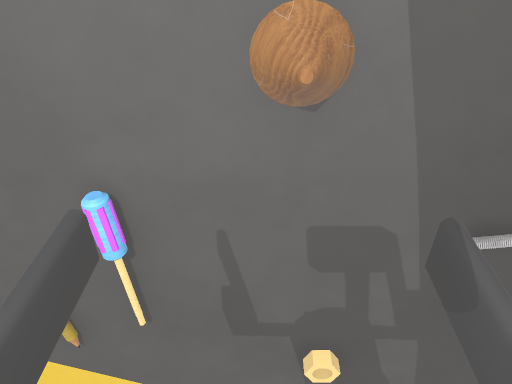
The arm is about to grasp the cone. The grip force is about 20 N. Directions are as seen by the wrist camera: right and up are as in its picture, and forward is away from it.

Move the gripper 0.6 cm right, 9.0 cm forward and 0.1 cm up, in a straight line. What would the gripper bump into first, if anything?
Nothing

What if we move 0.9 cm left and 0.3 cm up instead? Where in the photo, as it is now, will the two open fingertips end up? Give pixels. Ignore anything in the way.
[62, 227] and [399, 234]

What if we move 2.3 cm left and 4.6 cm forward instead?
[84, 223] and [322, 228]

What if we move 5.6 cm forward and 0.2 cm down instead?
[147, 225] and [371, 230]

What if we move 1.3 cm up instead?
[94, 192] and [431, 199]
